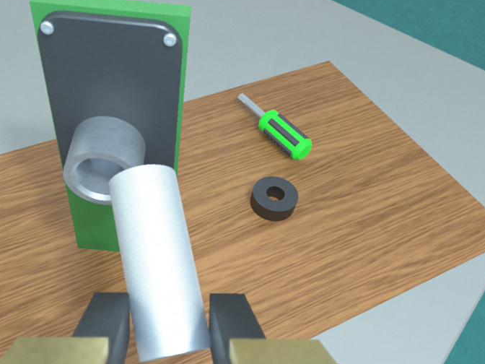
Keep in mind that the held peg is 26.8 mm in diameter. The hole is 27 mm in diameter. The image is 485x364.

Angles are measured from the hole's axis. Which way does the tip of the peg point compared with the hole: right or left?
Left

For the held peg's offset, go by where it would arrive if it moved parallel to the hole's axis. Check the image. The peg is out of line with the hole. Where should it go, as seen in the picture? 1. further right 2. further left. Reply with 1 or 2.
2

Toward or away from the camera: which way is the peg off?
Toward the camera

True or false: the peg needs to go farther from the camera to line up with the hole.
True

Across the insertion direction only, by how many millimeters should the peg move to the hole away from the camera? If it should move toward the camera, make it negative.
+42.2 mm

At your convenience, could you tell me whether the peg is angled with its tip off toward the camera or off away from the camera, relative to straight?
Toward
